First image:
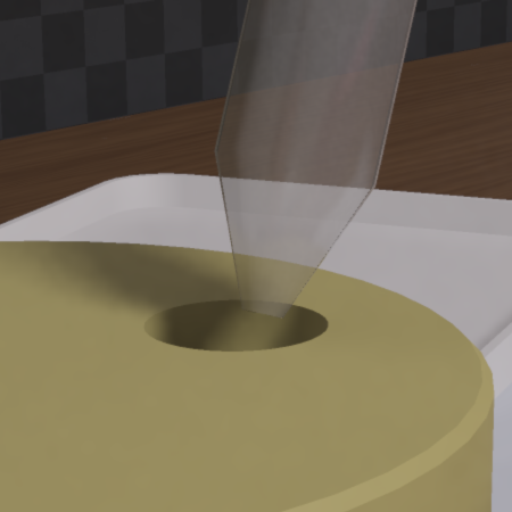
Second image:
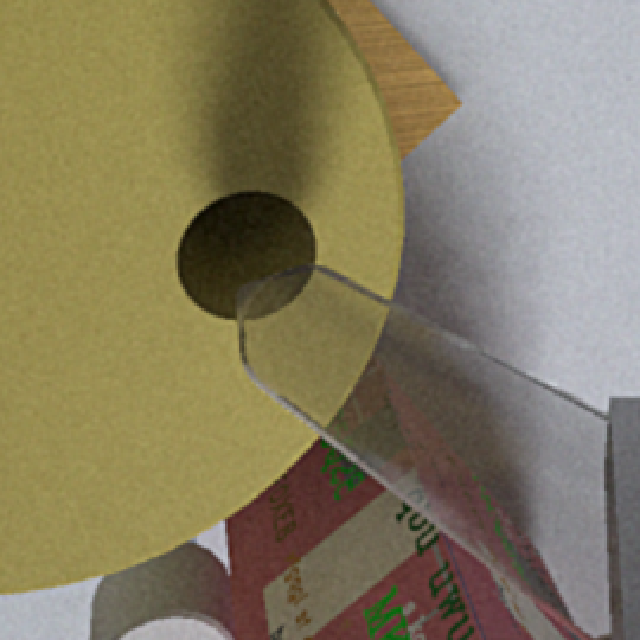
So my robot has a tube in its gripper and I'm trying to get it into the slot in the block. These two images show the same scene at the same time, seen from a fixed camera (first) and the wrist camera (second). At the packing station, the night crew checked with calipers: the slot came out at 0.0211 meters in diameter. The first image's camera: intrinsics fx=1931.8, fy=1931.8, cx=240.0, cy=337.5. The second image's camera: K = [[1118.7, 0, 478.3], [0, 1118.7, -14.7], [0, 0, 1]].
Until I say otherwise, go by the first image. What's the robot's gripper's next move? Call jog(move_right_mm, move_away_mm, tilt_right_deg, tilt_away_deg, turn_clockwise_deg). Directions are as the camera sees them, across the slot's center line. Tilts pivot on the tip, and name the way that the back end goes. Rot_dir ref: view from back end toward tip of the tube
jog(-3.0, 4.7, -13, -17, 0)

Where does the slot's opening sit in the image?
[236, 324]

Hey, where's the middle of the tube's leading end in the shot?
[262, 314]

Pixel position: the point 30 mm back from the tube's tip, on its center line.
[321, 51]

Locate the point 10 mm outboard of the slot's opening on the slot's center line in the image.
[235, 239]

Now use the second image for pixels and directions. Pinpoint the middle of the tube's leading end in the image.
[249, 297]

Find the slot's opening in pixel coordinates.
[247, 256]

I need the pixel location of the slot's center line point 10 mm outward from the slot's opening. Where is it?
[253, 285]

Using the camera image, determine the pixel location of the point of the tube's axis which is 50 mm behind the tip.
[436, 417]

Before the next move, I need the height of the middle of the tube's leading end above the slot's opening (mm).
3 mm

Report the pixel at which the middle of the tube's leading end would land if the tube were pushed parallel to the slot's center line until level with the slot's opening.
[248, 290]

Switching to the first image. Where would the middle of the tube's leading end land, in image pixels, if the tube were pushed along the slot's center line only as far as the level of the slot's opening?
[262, 335]
